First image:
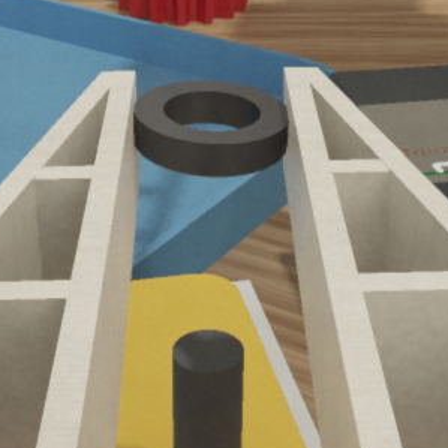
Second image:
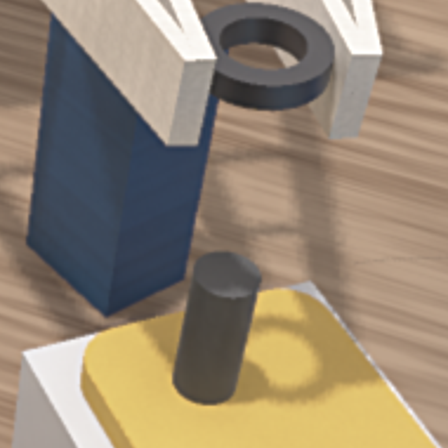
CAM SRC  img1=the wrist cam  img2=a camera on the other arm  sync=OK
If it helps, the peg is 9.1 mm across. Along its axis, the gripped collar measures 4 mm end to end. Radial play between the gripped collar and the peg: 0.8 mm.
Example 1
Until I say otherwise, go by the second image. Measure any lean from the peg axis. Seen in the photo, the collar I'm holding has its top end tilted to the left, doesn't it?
Yes
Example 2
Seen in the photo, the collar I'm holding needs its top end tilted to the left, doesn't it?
No
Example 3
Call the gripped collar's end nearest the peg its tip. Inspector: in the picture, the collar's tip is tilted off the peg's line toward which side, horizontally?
Right
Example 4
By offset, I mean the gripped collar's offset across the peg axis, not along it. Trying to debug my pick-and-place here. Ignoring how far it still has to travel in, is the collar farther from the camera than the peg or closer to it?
Farther
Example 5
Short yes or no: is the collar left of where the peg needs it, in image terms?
Yes
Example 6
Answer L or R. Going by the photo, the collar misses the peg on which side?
L
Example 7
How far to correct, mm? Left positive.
-1.4 mm
